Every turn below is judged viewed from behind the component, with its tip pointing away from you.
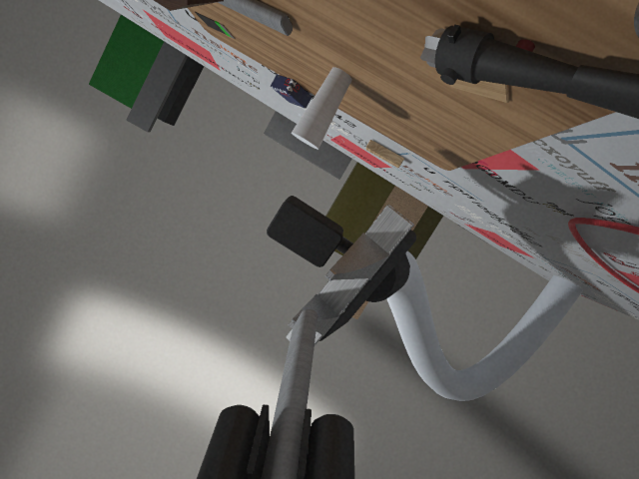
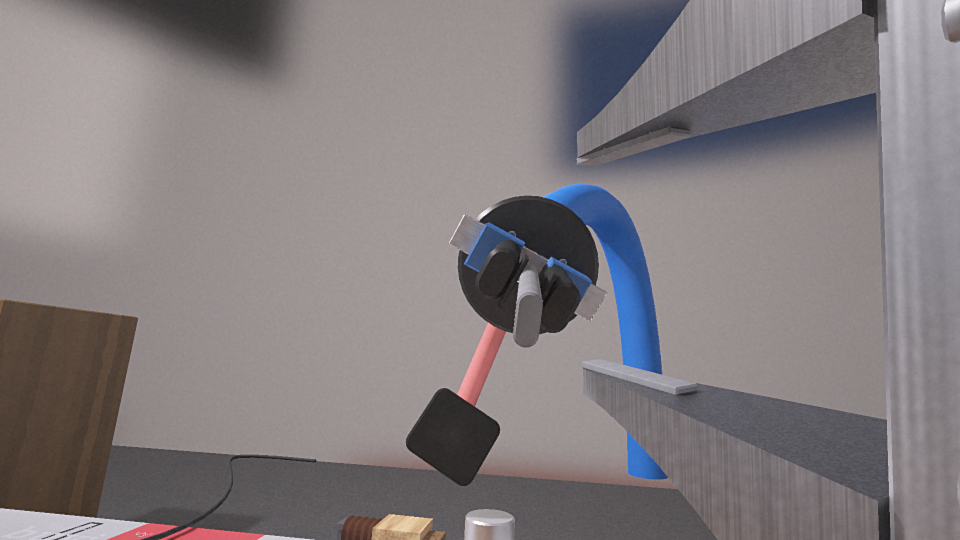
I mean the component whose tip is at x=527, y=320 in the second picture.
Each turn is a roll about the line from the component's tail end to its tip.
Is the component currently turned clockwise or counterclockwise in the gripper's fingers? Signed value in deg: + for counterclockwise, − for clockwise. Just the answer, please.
-22
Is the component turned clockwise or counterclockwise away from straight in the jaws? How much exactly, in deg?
Clockwise, 22 degrees
